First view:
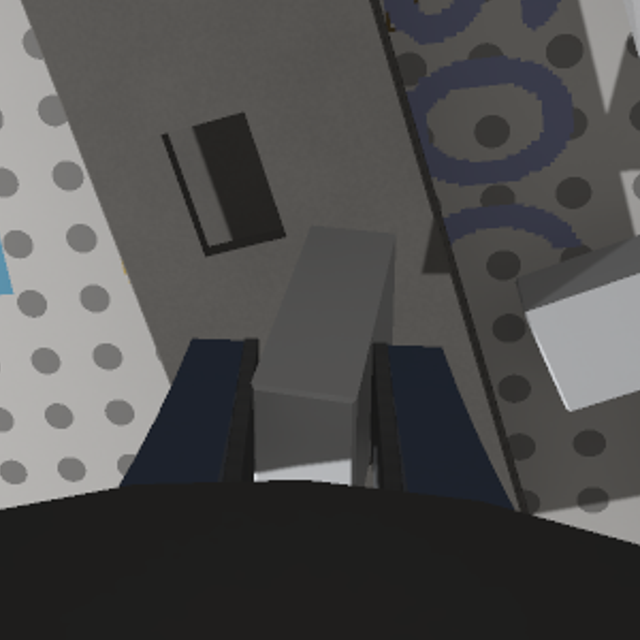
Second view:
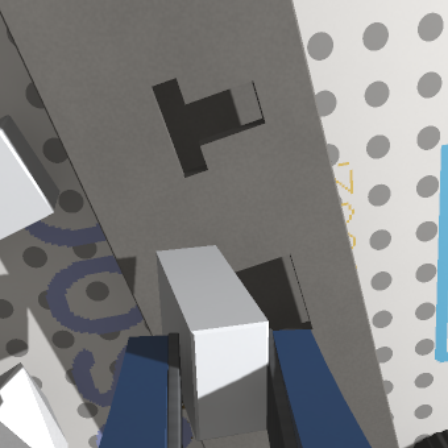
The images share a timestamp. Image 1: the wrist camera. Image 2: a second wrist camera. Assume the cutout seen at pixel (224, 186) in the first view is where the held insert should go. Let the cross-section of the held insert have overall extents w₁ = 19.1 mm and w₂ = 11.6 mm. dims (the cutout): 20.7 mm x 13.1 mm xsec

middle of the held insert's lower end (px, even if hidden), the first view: (352, 287)
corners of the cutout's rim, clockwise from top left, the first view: (160, 134), (244, 111), (286, 237), (205, 257)
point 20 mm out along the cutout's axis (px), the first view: (204, 243)
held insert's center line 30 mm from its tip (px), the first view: (312, 428)
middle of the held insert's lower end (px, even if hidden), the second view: (188, 293)
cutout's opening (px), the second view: (274, 302)
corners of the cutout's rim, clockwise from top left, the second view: (232, 273), (290, 253), (312, 329), (259, 346)
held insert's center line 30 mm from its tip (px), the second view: (223, 366)
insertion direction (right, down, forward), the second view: [-0.12, -0.52, 0.85]
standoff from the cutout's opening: 11.3 mm
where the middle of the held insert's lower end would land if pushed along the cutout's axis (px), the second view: (185, 267)
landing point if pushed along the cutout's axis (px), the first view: (354, 252)
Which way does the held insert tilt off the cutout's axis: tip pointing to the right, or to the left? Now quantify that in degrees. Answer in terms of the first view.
right, 7 deg
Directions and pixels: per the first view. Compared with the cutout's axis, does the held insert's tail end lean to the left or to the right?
left
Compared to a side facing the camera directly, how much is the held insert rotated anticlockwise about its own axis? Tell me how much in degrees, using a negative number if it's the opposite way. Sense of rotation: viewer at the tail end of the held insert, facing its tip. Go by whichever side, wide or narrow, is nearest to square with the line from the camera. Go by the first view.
12
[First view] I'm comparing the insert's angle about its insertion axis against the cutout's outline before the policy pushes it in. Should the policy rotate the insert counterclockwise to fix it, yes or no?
Yes.
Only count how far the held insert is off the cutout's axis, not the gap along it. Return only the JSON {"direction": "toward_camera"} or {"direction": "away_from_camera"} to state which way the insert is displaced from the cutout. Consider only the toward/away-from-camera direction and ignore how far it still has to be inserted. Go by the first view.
{"direction": "away_from_camera"}
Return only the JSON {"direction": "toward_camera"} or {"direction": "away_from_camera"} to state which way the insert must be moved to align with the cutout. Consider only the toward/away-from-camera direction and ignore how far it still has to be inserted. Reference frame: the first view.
{"direction": "toward_camera"}
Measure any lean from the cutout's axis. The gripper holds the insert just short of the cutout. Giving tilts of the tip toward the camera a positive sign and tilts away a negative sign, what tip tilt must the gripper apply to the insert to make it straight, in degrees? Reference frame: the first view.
-7°
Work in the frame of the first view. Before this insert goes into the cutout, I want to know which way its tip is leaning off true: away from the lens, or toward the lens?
Toward the lens
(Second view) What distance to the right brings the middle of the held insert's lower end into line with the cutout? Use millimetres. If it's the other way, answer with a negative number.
17.1
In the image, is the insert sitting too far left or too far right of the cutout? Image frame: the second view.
Left
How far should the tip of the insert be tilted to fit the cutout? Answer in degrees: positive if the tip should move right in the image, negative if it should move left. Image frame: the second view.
+9°
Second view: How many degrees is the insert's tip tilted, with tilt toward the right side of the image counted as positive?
-9°
